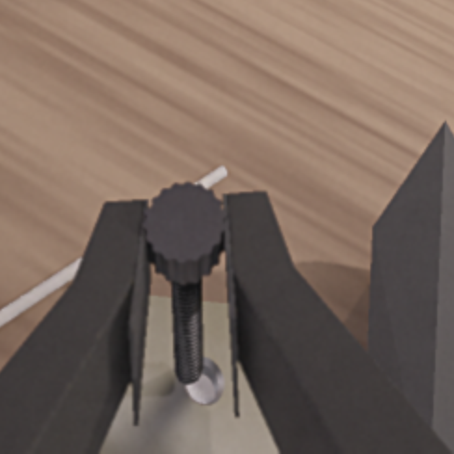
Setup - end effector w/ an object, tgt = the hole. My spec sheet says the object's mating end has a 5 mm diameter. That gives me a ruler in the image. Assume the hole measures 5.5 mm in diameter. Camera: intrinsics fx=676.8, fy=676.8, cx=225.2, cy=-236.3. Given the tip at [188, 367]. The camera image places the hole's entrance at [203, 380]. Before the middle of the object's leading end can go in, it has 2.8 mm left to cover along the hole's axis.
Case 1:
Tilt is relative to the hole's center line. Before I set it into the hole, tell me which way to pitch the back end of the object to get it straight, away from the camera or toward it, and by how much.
Away from the camera by 10.0°

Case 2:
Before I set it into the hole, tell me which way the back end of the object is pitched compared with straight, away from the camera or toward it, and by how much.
Toward the camera by 10.0°

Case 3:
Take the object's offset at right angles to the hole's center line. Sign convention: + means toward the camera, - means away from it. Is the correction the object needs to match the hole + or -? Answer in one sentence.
The correction is -.

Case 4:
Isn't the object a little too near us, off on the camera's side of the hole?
Yes

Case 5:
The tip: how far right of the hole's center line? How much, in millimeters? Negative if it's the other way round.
-3

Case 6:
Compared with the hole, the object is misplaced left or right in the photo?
Left
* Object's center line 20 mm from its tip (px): [186, 288]
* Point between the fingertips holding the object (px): [187, 234]
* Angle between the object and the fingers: 67.8 degrees
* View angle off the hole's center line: 34.2 degrees
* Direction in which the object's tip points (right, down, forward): [0.00, 0.93, 0.36]
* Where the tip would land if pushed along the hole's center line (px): [184, 379]
